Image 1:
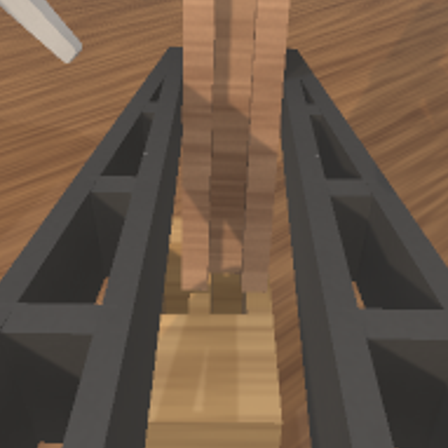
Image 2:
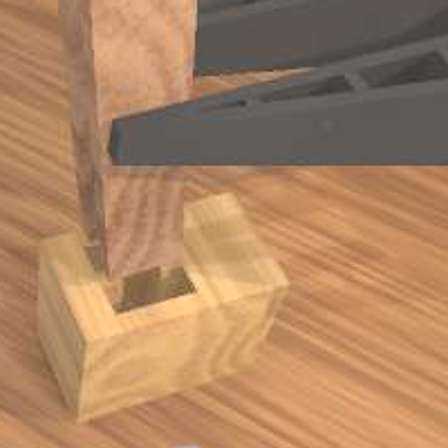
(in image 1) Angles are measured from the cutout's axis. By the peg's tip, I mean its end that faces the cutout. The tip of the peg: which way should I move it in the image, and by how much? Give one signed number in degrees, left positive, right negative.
-2°
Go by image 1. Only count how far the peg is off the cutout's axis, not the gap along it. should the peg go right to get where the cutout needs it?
no
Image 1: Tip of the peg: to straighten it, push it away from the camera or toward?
Away
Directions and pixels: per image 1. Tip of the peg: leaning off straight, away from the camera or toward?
Toward
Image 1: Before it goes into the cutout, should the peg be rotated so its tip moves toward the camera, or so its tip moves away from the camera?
It should be rotated so its tip moves away from the camera.
